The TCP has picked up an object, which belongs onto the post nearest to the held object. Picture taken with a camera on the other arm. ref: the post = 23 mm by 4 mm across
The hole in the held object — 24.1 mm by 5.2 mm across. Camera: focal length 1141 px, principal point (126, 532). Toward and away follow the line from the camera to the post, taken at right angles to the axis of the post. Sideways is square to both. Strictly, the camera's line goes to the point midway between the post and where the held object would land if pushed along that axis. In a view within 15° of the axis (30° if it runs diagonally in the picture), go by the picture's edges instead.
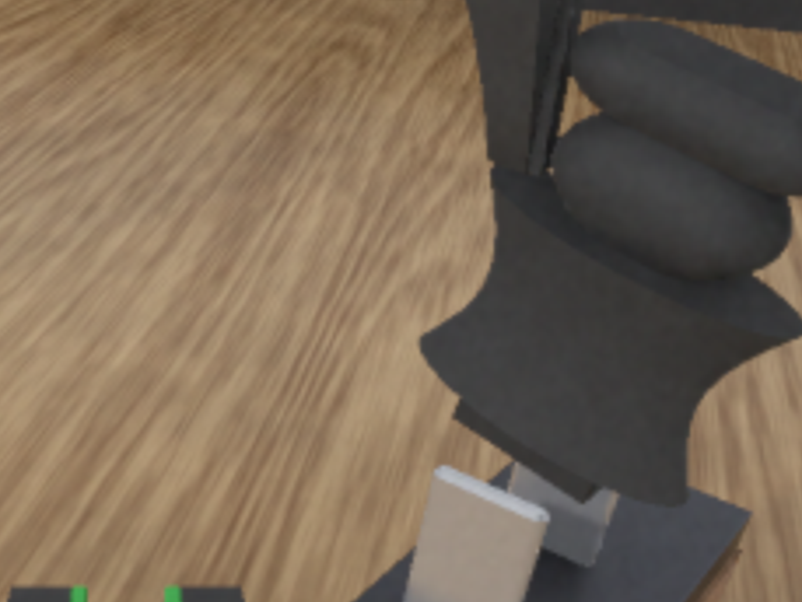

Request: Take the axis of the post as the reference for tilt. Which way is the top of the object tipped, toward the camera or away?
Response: toward
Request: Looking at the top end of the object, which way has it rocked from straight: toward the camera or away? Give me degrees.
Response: Toward the camera, 3.7°
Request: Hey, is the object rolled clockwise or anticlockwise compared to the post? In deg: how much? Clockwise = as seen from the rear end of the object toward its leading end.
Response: clockwise, 3.2 deg
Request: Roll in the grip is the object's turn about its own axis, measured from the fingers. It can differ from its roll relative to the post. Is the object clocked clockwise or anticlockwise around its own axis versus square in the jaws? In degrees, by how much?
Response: clockwise, 3.3 deg
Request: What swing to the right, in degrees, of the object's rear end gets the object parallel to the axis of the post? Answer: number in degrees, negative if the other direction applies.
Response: -10.0
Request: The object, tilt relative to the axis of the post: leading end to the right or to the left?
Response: left
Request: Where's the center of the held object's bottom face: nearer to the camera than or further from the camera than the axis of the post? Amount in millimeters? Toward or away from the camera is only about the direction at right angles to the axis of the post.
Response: nearer, 0.4 mm
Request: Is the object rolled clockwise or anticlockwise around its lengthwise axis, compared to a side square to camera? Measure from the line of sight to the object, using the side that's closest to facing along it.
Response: clockwise
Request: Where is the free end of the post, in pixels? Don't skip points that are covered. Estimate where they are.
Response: (491, 489)
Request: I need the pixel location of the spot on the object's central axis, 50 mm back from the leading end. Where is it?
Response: (664, 198)
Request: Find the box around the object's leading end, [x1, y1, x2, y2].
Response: [449, 400, 605, 506]
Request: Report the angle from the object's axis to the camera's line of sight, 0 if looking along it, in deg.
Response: 55.6 deg
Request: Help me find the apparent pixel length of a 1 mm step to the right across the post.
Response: 5.7
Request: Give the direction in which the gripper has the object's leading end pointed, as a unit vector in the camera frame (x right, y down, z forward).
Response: [-0.16, 0.69, 0.70]
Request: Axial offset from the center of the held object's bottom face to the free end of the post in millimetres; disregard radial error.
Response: 9.9 mm
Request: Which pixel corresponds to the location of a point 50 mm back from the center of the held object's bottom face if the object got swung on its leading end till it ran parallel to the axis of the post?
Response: (606, 175)
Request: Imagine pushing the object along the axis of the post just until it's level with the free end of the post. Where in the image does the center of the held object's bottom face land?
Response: (513, 496)
